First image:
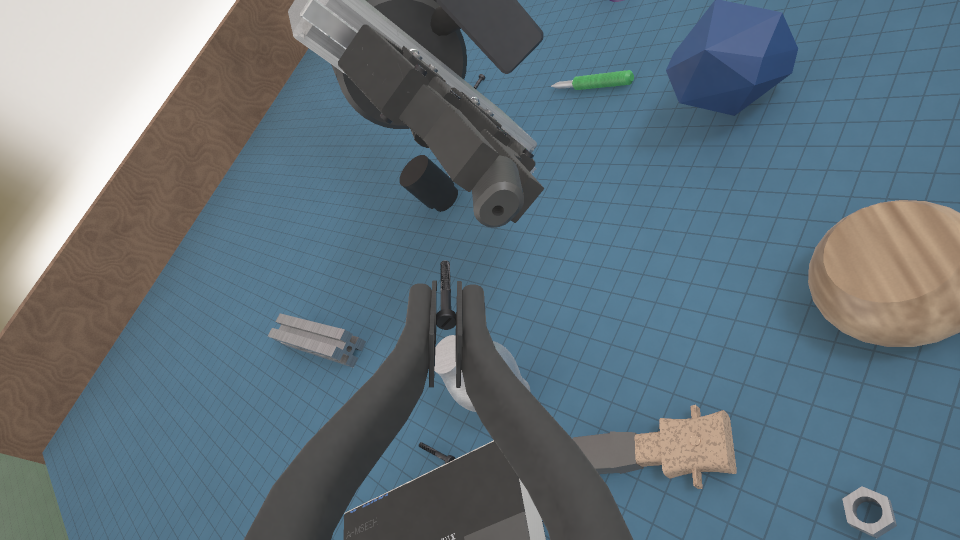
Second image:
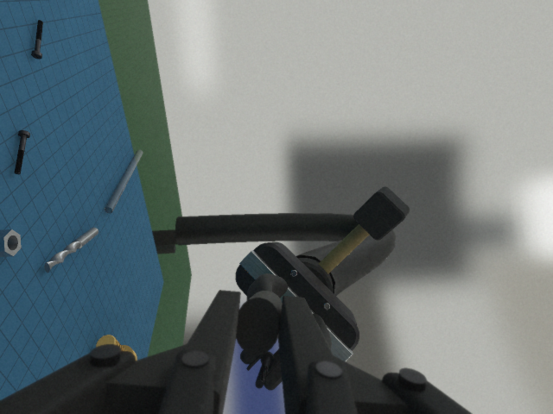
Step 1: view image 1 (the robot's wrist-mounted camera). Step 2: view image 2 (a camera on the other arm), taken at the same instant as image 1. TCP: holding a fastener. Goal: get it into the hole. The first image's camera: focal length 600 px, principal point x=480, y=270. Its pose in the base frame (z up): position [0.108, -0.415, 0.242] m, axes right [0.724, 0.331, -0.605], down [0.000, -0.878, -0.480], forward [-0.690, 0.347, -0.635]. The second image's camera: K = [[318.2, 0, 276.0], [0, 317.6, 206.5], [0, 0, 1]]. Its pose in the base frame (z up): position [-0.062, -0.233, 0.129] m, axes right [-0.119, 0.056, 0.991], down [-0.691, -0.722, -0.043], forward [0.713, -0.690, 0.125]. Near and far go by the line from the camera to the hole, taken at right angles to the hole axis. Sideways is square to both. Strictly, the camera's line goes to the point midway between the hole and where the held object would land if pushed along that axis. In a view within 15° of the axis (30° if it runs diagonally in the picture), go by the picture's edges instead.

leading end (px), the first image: x=445, y=263
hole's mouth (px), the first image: x=498, y=210
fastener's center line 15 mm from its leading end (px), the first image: x=445, y=294
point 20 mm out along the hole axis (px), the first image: x=503, y=248
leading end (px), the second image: x=259, y=384
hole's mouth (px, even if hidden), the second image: x=263, y=315
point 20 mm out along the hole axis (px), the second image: x=270, y=306
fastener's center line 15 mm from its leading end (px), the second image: x=264, y=368
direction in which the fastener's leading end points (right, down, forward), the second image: [-0.08, -0.13, -0.99]
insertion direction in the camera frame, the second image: [-0.09, -0.14, -0.99]
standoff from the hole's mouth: 1.9 mm
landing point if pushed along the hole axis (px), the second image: x=258, y=386
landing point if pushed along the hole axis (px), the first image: x=445, y=260
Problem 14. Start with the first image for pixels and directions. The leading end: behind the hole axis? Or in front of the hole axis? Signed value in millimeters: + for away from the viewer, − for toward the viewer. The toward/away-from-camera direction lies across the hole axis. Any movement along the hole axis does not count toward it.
16.2
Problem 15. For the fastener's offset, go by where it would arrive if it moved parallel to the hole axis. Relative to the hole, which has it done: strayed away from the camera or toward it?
away
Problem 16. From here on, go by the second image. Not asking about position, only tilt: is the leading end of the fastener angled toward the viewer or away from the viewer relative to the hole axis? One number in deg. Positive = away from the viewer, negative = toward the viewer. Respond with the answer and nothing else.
0
